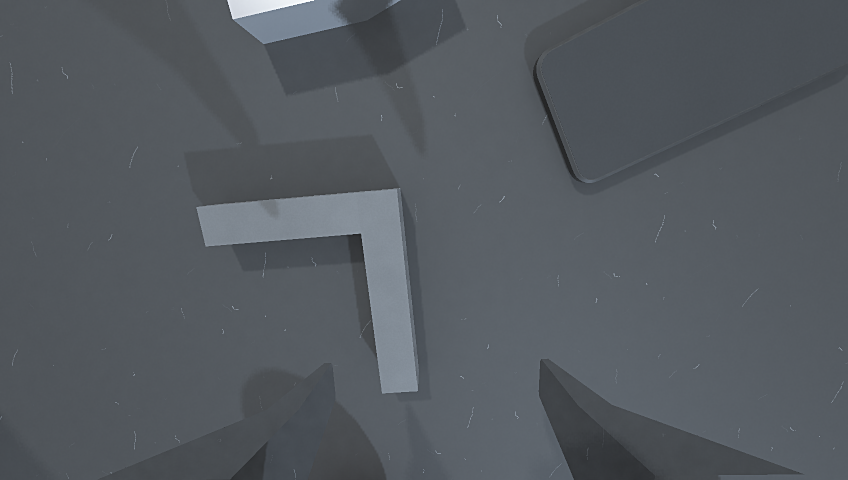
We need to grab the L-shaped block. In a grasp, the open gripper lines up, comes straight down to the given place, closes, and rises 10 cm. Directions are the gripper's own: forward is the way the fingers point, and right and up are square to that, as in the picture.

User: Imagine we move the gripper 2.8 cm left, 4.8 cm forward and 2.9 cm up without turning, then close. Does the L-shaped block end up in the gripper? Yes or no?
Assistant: Yes
